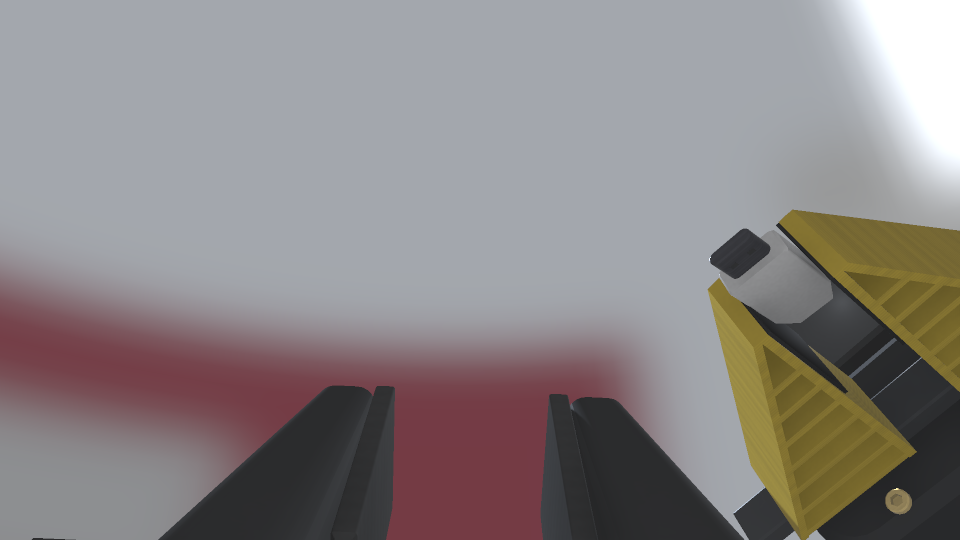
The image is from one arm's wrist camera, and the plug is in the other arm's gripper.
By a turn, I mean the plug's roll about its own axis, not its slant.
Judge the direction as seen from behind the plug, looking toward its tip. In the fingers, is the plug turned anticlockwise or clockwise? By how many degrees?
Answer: 6 deg anticlockwise
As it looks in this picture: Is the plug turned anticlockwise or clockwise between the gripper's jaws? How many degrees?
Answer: 6 deg clockwise
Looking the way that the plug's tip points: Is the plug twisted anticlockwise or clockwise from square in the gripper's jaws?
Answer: anticlockwise
